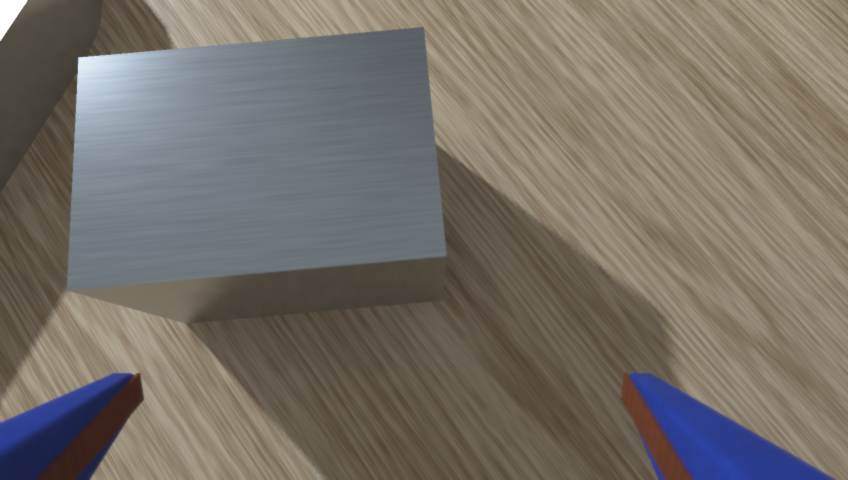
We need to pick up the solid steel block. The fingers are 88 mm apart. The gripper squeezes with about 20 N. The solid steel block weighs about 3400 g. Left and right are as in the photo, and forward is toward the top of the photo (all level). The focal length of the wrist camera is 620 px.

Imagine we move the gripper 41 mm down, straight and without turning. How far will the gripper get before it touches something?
All the way

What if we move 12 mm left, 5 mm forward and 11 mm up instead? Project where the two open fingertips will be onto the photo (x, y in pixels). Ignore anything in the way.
[47, 354] and [569, 354]
